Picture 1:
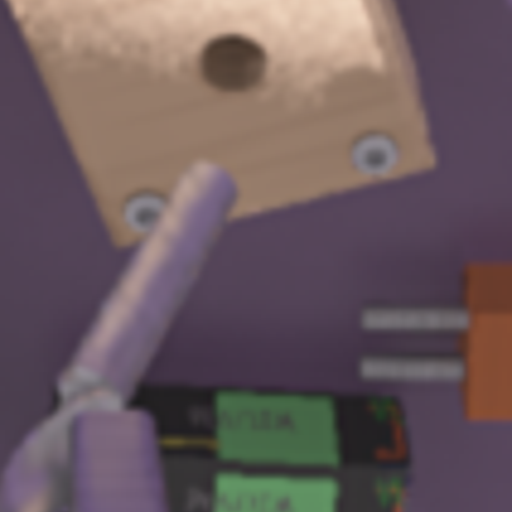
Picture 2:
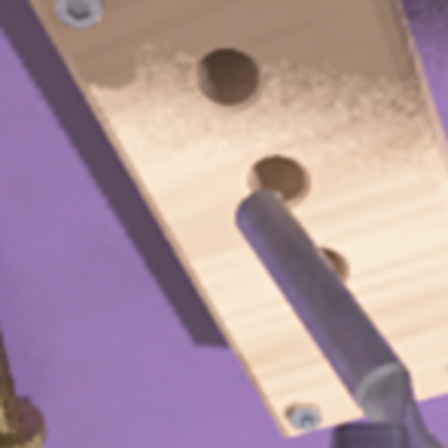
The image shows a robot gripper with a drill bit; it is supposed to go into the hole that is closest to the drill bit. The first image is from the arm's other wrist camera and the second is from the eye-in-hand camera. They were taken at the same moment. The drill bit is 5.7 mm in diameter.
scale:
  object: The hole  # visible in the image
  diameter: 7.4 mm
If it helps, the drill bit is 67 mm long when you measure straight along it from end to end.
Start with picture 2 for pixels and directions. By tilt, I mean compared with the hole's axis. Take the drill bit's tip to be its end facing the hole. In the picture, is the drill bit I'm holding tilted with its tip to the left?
Yes
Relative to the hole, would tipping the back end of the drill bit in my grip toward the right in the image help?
No
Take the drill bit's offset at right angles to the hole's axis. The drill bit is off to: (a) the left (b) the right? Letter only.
b
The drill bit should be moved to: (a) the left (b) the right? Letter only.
a
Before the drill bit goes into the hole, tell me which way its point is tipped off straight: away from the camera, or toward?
Away
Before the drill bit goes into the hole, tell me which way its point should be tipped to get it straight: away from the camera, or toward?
Toward
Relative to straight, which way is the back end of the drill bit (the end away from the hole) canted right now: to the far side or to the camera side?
Camera side
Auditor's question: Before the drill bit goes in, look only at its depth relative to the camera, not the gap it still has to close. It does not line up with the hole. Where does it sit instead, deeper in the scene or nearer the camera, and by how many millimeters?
Deeper in the scene, 1.7 mm
